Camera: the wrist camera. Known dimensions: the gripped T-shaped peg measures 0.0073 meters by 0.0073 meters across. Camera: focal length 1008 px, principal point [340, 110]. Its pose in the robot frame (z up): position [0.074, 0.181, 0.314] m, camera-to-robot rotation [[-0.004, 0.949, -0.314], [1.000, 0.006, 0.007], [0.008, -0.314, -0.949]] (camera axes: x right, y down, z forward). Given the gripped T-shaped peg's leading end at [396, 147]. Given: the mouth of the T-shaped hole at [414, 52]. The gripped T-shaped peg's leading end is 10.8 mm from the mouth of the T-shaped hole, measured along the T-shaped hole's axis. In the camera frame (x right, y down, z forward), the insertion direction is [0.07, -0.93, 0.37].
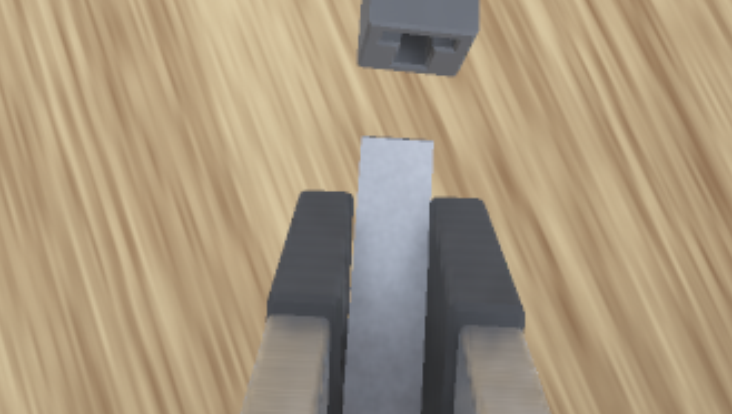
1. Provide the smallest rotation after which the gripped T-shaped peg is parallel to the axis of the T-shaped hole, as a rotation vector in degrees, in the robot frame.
[0, -3, 0]
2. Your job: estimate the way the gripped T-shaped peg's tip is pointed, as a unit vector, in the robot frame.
[-1.00, 0.07, -0.01]
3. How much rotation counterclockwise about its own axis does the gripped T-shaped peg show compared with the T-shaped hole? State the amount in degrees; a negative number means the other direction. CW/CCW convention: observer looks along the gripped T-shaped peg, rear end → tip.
6
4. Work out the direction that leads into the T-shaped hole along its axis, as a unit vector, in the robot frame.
[-1.00, 0.07, -0.06]
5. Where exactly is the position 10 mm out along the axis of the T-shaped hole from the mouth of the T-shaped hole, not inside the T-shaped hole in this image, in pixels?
[410, 139]
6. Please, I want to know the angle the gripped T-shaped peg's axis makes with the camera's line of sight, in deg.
73°
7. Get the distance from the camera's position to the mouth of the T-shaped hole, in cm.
10.9 cm
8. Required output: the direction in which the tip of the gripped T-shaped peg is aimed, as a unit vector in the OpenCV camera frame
[0.07, -0.94, 0.32]
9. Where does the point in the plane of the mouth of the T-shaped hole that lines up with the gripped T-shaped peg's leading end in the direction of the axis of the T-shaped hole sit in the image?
[401, 53]
